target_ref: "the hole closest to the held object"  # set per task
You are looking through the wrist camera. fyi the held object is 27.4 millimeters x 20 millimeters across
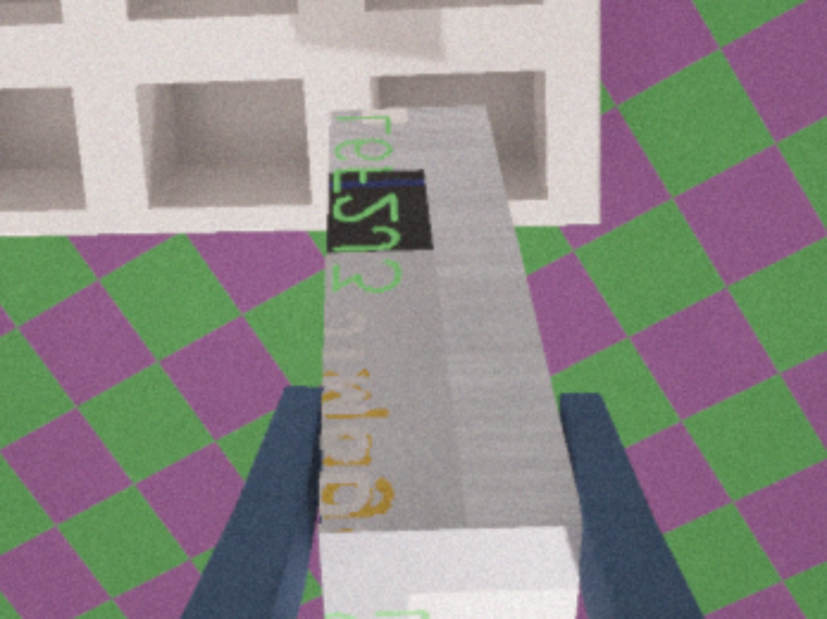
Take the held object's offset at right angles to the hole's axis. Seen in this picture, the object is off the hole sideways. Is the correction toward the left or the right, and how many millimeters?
Toward the right, 9.5 mm
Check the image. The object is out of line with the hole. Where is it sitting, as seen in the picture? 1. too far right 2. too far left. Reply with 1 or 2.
2
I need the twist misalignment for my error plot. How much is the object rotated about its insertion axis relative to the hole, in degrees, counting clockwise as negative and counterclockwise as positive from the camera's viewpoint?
-2°
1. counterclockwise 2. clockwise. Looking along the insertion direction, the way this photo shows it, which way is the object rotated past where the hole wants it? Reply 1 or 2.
2
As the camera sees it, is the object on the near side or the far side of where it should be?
the near side
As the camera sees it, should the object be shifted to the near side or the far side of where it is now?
the far side
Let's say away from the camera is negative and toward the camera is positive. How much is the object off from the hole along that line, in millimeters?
+2.5 mm
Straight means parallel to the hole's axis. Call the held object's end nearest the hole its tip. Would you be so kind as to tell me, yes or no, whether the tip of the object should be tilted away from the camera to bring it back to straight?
Yes
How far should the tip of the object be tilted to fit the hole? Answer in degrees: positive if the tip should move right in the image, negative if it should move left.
+5°
